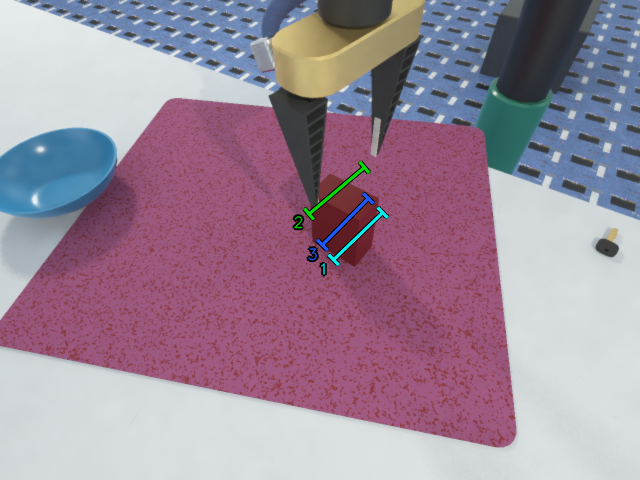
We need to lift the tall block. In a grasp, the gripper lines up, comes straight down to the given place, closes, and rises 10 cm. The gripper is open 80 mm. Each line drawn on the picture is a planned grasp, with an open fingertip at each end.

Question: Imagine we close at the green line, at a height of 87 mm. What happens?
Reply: The fingers miss it, and close on air.

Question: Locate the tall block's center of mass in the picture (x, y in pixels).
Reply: [342, 221]
